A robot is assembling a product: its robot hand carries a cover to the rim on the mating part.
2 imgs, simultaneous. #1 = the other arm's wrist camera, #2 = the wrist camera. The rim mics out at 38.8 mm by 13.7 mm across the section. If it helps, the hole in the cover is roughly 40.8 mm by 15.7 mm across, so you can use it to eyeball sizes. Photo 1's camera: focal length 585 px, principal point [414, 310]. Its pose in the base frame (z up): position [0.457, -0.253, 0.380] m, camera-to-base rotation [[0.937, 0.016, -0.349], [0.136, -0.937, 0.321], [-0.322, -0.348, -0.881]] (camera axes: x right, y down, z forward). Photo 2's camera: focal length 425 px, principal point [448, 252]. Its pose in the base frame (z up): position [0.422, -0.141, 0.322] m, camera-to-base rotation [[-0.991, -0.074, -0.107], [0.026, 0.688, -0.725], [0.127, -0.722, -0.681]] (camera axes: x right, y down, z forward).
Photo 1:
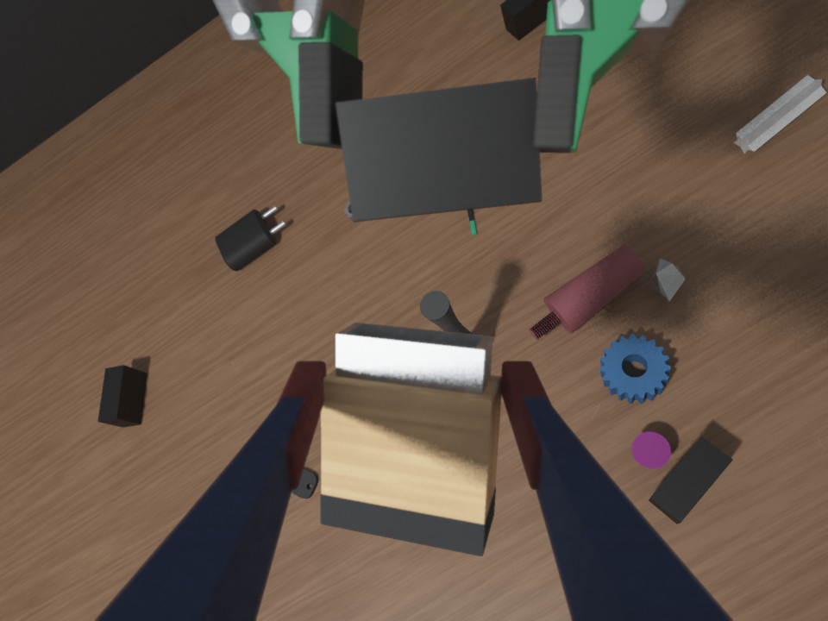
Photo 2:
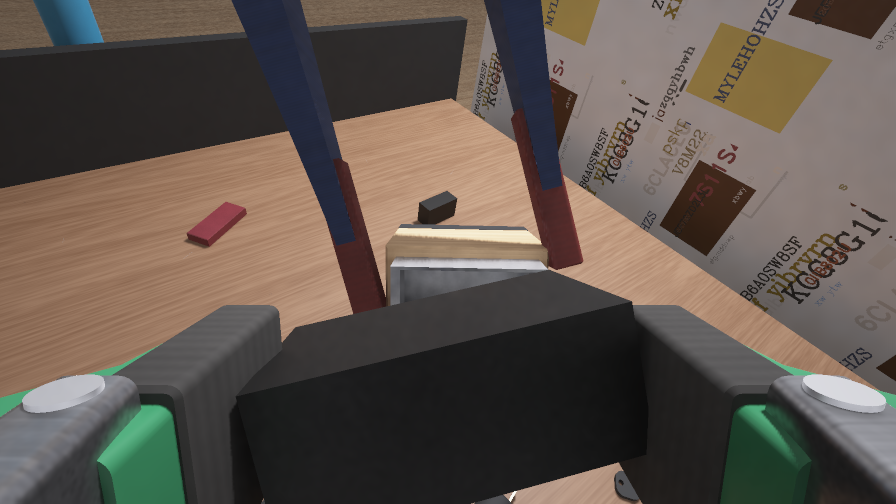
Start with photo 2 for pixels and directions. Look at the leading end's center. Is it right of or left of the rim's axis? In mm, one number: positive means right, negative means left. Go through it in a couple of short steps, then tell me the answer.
Leading end at [436, 348], rim at [468, 294]
Gap along the axis ≈ 33.2 mm
Pushed straight on, it lands at [440, 292]
Its miss has a component of 28.1 px left
Scale that way ≈ 4.03 px/mm
Offset = 28.1 / 4.03 = 7.0 mm
So: -7.0
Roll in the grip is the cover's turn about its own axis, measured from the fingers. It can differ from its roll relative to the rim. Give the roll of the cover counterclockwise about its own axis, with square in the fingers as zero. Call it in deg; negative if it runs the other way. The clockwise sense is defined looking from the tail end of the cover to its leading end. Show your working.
Across its leading end, its midline runs from [309, 379] to [557, 320]
Square in the fingers, that would run from [305, 354] to [559, 344]
So it's rolled about 12° counterclockwise
So: +12
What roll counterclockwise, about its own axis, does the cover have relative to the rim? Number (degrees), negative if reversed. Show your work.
Across its leading end, its midline runs from [309, 379] to [557, 320]
Matched to the rim, that would run from [305, 352] to [559, 345]
So it's rolled about 12° counterclockwise
So: +12
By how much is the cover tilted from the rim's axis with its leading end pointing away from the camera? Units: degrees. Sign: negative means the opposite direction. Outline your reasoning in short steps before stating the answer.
If it were straight, the cover would be seen about 24° from end-on
It's seen about 19° from end-on
Its tail end leans 24 - 19 = 5° towards the camera, so its leading end points away from the camera
So: +5
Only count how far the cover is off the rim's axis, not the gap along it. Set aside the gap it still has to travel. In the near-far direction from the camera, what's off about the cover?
It's too near the camera.
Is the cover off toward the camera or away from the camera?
toward the camera
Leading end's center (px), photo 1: [446, 207]
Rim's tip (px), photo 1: [415, 335]
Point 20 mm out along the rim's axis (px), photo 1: [417, 259]
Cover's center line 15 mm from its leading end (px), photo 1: [440, 143]
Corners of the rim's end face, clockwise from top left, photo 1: [335, 334], [355, 322], [493, 336], [484, 350]
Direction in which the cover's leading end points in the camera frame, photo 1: [0.11, 0.95, 0.29]
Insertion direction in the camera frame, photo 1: [-0.03, 0.98, 0.22]
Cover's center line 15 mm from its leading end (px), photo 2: [447, 384]
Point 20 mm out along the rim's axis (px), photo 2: [473, 324]
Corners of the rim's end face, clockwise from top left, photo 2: [390, 266], [548, 269], [544, 322], [390, 319]
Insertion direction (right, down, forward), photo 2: [0.00, -0.20, 0.98]
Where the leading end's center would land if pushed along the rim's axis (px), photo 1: [440, 338]
